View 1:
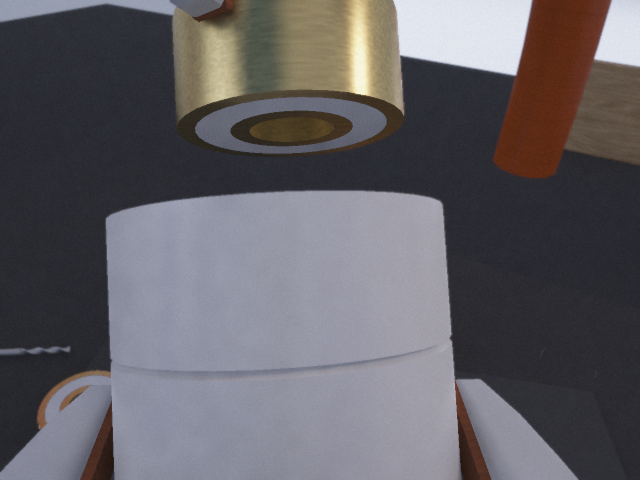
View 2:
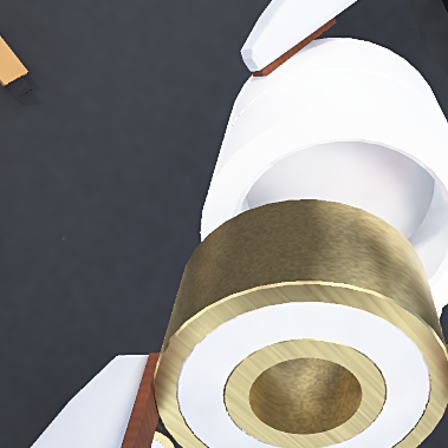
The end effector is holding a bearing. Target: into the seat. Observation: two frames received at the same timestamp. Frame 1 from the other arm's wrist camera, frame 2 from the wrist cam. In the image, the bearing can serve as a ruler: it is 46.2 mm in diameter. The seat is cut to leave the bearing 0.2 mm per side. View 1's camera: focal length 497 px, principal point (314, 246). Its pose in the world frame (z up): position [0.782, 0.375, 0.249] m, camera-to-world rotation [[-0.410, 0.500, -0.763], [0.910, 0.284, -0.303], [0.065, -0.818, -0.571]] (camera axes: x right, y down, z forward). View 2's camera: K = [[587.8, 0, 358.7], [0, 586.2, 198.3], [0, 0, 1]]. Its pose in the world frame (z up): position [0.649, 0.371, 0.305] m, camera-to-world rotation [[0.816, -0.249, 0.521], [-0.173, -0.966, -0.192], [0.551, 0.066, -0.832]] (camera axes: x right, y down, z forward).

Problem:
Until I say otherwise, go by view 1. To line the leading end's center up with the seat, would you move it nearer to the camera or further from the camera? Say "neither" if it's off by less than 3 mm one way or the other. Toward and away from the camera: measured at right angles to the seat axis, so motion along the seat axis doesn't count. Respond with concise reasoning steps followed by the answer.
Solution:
View 1: leading end at (291, 130), seat at (278, 218)
View 2: leading end at (306, 304), seat at (345, 241)
Let g be the gap along the axis, d the offset away from view 1's camera, and s the offset to the right in view 1
s ≈ 3.6 mm
In view 1 it looks 18.1 mm out along the axis: 0.99 g - 0.11 d = 18.1
In view 2 it looks -8.3 mm across the axis (right is positive): -0.9 d - 0.44 s = -8.3
Solving: g = 19.1 mm, d = 7.5 mm
So: Nearer

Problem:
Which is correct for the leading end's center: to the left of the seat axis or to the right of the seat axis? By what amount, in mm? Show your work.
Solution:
Leading end at (291, 130), seat at (278, 218)
Gap along the axis ≈ 19.0 mm
Pushed straight in, it lands at (296, 221)
Its miss has a component of 18.2 px to the right
Scale that way ≈ 5.04 px/mm
Offset = 18.2 / 5.04 = 3.6 mm
So: 3.6 mm right

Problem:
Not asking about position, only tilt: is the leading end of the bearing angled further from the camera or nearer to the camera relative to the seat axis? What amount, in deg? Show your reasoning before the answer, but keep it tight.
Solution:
Leading end at (291, 130)
20 mm back along its center line: (286, 36)
If it were straight, that would be at (286, 36)
The difference has a component of 0.1 px nearer to the camera
At about 2.26 px/mm, that's 0.1 / 2.26 = 0.0 mm
Its rear end leans asin(0.0 / 20) = 0° that way
So: 0°

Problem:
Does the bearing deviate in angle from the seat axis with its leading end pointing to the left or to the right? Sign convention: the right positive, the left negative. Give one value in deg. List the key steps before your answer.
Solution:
Leading end at (291, 130)
20 mm back along its center line: (286, 36)
If it were straight, that would be at (286, 36)
The difference has a component of 0.2 px to the left
At about 4.76 px/mm, that's 0.2 / 4.76 = 0.0 mm
Its rear end leans asin(0.0 / 20) = 0° that way
So: 0
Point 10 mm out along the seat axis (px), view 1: (275, 166)
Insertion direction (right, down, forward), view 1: [0.05, 1.00, -0.05]
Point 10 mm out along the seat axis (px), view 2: (347, 270)
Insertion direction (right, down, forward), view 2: [-0.07, -0.52, 0.85]
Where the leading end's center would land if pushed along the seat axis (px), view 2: (307, 244)
